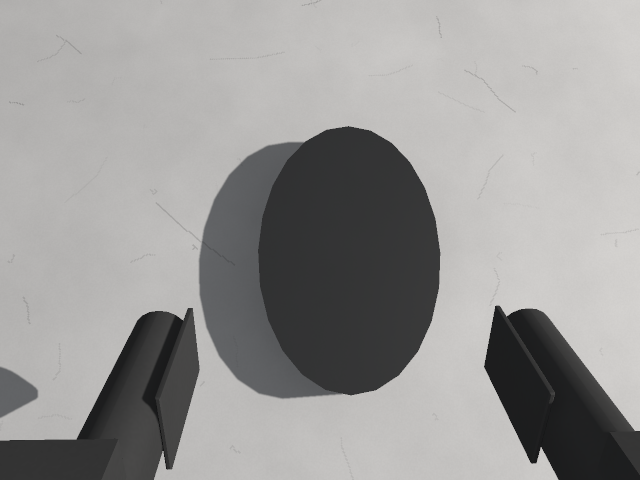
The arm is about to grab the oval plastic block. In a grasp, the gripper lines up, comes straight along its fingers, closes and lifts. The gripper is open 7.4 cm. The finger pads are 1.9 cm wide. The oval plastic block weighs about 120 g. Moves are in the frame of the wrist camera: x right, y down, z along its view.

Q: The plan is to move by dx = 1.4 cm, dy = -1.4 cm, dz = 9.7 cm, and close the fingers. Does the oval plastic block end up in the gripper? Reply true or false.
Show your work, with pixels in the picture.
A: Open fingertips: (282, 265) and (449, 265)
Their height above the table: 1.5 cm
Way in: a finger hits the oval plastic block at (280, 296).
Answer: false
